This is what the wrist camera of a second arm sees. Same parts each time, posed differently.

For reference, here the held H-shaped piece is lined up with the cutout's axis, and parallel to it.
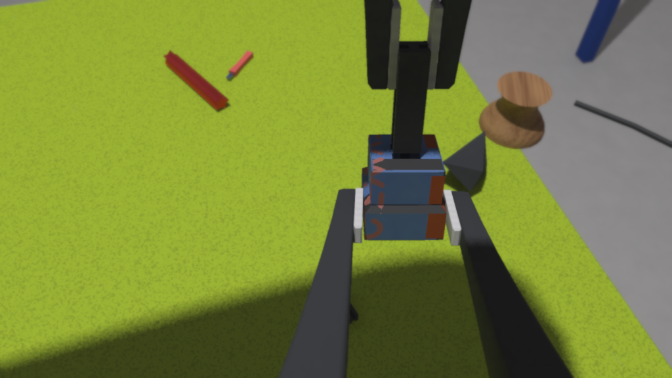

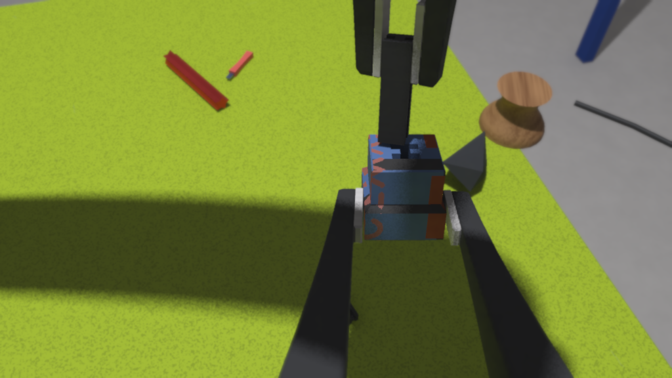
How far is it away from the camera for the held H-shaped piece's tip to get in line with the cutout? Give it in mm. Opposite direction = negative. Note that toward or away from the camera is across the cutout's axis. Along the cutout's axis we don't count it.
-4
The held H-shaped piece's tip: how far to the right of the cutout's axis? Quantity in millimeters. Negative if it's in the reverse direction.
-3
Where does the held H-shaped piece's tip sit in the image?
(393, 138)
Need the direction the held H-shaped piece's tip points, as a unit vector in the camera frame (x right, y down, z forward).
[0.00, 0.85, 0.52]

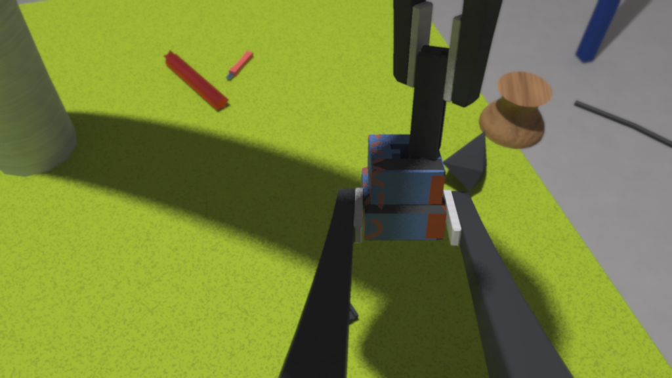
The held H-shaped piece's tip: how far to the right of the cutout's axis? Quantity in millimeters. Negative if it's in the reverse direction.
5
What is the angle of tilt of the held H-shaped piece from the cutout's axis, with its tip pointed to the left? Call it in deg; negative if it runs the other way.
0
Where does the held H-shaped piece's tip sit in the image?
(424, 150)
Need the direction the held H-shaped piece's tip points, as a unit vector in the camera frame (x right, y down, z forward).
[0.01, 0.81, 0.59]

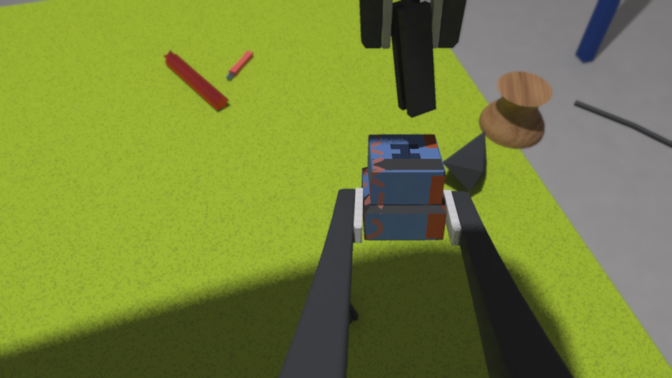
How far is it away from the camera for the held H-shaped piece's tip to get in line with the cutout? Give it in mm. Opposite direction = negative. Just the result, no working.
-4
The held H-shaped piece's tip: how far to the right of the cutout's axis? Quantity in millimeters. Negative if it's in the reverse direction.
2
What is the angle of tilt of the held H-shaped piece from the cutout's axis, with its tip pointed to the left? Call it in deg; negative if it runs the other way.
-8
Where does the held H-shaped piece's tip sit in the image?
(417, 108)
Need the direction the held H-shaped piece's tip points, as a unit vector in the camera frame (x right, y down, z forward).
[0.16, 0.79, 0.59]

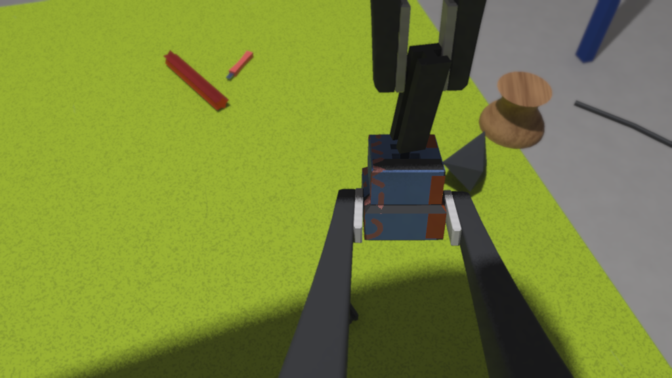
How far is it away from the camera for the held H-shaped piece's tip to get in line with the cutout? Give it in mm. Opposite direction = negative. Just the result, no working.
2
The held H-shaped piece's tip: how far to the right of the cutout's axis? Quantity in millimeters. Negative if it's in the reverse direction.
0
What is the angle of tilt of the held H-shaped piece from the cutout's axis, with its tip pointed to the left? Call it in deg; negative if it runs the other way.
7
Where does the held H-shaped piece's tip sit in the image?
(407, 141)
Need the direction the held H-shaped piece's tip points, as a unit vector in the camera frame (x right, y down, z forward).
[-0.09, 0.64, 0.76]

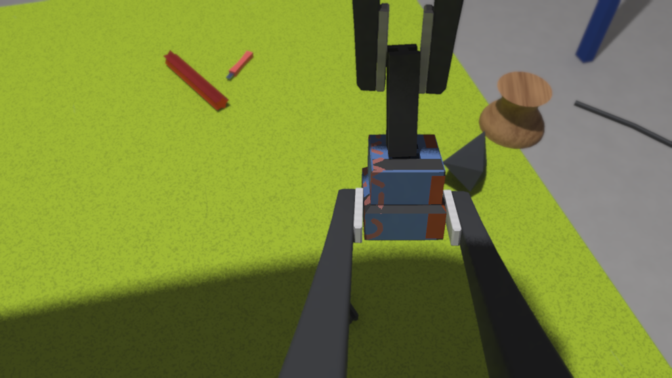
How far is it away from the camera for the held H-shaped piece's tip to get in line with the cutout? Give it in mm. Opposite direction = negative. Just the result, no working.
1
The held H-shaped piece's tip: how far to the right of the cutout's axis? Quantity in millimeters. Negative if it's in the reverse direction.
-1
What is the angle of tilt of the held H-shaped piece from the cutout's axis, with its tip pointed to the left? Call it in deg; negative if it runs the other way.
-3
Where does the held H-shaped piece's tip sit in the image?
(400, 149)
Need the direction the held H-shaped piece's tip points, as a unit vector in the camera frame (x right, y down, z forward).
[0.05, 0.83, 0.56]

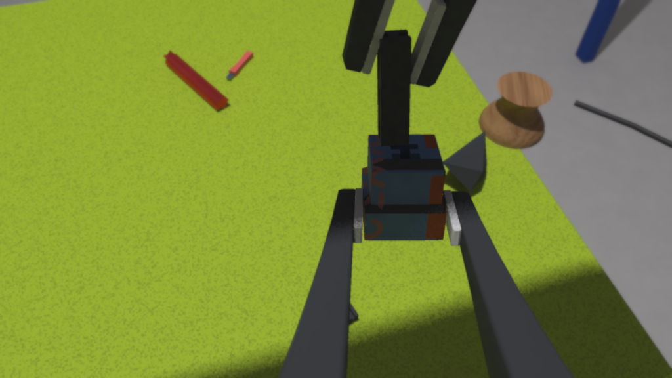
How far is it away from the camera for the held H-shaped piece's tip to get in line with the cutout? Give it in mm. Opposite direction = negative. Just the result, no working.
1
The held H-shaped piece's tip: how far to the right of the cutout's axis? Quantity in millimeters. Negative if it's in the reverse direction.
-3
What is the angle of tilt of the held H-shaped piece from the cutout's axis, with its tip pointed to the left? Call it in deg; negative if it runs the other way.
-3
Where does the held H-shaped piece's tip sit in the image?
(393, 138)
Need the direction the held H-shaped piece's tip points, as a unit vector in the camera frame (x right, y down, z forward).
[0.05, 0.84, 0.54]

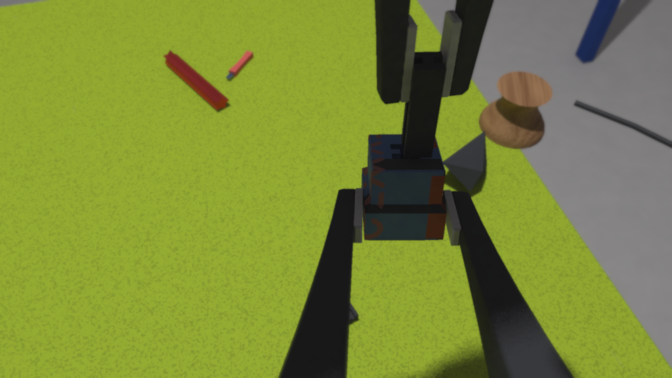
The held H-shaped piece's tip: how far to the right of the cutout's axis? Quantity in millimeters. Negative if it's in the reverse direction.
3
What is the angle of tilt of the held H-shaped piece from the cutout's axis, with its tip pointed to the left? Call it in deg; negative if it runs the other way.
2
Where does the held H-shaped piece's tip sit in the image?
(416, 148)
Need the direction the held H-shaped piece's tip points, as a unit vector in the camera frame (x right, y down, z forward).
[0.01, 0.68, 0.73]
